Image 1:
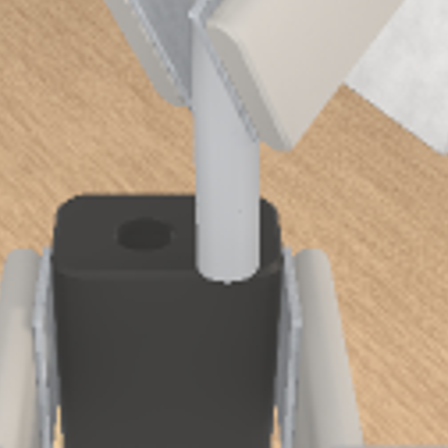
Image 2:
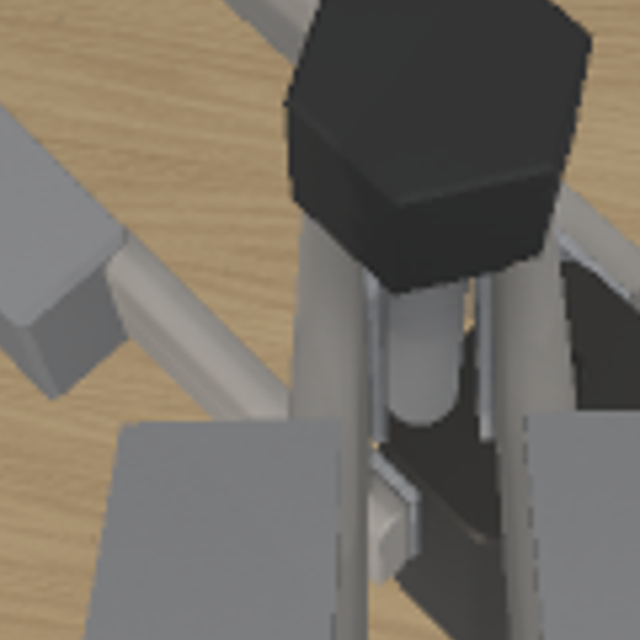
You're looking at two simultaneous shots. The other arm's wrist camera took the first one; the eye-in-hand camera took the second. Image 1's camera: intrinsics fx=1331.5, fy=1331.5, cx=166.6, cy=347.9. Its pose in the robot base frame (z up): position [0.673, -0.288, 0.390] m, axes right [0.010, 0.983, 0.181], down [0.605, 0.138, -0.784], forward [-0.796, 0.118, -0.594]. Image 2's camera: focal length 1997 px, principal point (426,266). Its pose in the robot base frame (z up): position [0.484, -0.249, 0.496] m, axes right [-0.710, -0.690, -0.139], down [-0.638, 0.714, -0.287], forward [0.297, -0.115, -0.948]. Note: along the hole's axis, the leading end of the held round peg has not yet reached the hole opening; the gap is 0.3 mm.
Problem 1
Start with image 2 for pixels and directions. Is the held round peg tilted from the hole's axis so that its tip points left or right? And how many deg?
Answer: Left, 2°

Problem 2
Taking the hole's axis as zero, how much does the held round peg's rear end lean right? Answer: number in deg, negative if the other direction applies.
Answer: 2

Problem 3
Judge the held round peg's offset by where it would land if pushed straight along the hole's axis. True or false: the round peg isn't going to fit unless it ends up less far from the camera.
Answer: False

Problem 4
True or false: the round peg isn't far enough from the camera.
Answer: True

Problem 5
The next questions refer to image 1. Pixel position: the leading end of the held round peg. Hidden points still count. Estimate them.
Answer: (228,265)

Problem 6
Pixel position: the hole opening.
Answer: (144,233)

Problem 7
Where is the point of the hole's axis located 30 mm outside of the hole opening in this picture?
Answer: (141,11)

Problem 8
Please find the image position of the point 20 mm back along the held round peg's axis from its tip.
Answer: (226,118)

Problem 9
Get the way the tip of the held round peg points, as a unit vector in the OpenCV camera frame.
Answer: [0.04, 0.80, 0.59]

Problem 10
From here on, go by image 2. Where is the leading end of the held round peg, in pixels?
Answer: (419,389)

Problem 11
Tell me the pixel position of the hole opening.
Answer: (547,373)

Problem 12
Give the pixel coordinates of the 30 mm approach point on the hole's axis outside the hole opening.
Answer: (562,248)

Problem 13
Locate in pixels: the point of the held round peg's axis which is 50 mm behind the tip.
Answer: (435,150)

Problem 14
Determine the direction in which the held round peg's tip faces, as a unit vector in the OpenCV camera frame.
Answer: [-0.03, 0.43, 0.90]

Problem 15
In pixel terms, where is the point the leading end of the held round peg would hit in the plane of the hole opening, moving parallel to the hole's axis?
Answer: (419,390)

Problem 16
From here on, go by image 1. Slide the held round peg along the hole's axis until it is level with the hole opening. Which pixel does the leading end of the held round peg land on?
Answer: (228,267)
